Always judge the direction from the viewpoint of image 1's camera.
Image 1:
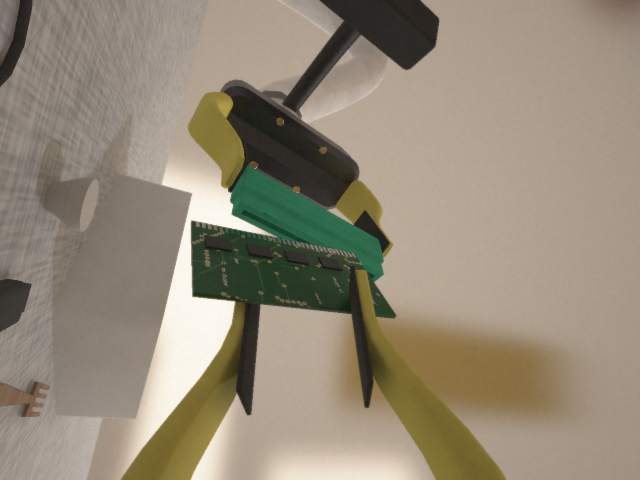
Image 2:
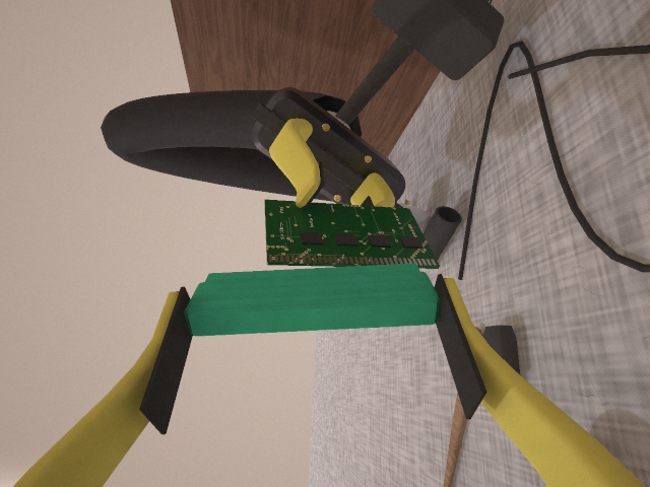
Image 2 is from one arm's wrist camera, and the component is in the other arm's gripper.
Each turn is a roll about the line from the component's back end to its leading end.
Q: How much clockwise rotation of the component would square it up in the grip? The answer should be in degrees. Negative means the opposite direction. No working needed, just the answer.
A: -26
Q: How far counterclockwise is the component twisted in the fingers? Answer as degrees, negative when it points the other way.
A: -26
